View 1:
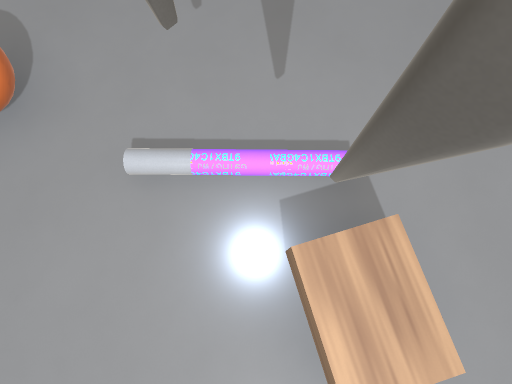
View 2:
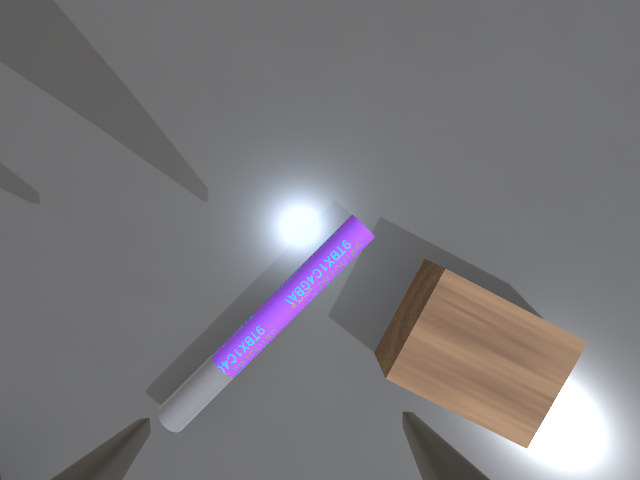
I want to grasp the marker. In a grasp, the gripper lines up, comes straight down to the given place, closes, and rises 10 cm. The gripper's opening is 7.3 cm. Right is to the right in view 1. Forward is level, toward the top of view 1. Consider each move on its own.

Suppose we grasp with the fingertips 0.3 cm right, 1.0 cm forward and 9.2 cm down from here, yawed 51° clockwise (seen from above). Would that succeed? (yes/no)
yes

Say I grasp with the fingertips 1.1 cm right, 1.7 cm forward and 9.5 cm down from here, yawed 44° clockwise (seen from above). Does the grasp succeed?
Yes.

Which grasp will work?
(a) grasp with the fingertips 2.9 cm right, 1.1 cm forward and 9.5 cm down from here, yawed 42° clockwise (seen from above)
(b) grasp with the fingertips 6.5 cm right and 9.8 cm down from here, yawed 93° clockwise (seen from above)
(a)
